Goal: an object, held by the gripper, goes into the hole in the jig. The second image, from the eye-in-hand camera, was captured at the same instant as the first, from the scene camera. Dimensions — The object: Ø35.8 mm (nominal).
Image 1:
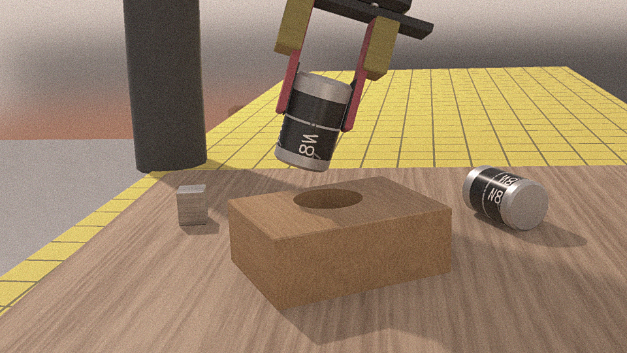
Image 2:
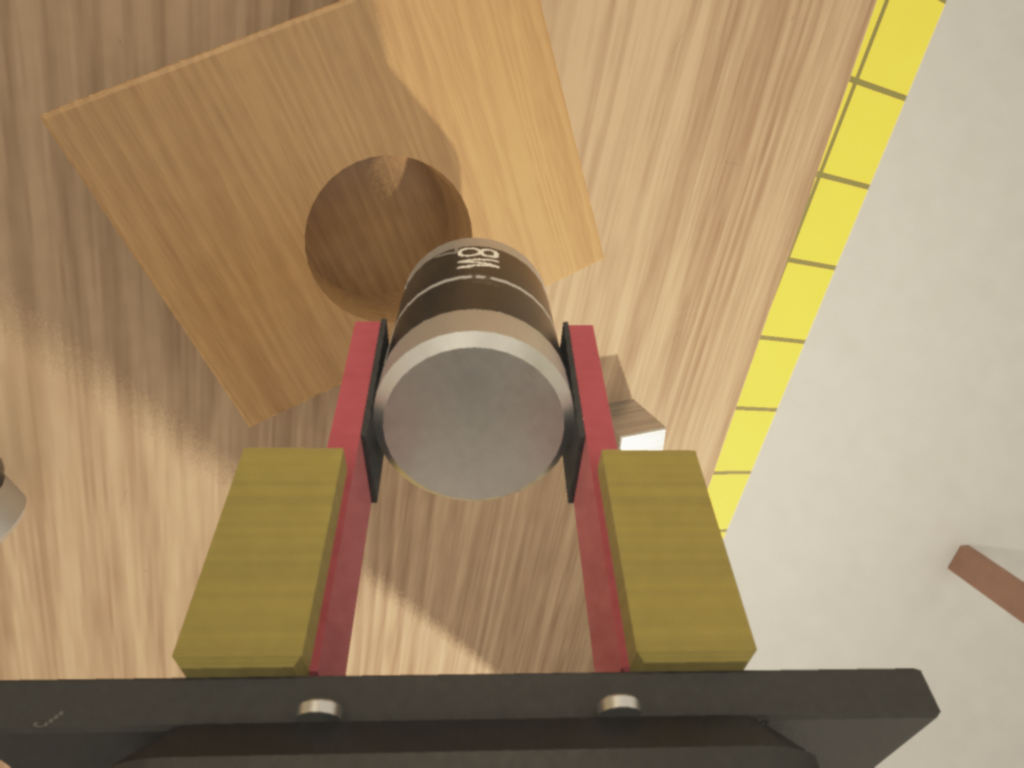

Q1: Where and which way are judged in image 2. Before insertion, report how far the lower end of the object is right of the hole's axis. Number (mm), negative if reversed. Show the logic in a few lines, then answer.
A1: Leading end at [475, 305], hole at [392, 243]
Gap along the axis ≈ 20.1 mm
Pushed straight in, it lands at [452, 281]
Its miss has a component of 57.5 px right
Scale that way ≈ 3.68 px/mm
Offset = 57.5 / 3.68 = 15.6 mm
Final answer: +15.6
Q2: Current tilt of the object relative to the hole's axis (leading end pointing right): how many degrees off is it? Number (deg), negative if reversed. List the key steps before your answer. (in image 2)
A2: Leading end at [475, 305]
50 mm back along its center line: [474, 410]
If it were straight, that would be at [560, 393]
The difference has a component of 82.0 px left
At about 5.09 px/mm, that's 82.0 / 5.09 = 16.1 mm
Its tail end leans asin(16.1 / 50) = 19° that way, so its leading end points right
Final answer: +19
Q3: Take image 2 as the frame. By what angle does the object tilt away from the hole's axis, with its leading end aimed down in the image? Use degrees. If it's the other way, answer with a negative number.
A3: -2
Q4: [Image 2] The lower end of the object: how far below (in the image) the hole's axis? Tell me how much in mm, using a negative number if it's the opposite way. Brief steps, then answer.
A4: Leading end at [475, 305], hole at [392, 243]
Gap along the axis ≈ 20.1 mm
Pushed straight in, it lands at [452, 281]
Its miss has a component of 44.4 px down in the image
Scale that way ≈ 3.65 px/mm
Offset = 44.4 / 3.65 = 12.2 mm
Final answer: +12.2
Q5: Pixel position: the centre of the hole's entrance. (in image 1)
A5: [328, 198]
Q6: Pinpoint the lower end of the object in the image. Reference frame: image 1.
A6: [300, 163]
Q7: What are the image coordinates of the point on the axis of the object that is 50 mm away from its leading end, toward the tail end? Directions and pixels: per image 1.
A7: [322, 87]
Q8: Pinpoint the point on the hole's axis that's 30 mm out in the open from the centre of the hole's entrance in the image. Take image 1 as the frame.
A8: [326, 151]
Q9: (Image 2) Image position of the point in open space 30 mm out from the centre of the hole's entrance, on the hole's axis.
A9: [421, 277]
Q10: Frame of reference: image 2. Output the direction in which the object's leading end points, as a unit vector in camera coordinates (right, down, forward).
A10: [-0.04, -0.49, 0.87]
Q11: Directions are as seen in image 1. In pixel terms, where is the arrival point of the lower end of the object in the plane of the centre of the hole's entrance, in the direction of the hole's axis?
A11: [301, 194]
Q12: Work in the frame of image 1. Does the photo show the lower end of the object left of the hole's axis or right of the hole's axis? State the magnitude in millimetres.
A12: Left, 16.6 mm
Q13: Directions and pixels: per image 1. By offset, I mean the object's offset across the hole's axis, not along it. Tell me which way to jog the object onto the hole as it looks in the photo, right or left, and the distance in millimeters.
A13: Right, 16.6 millimeters
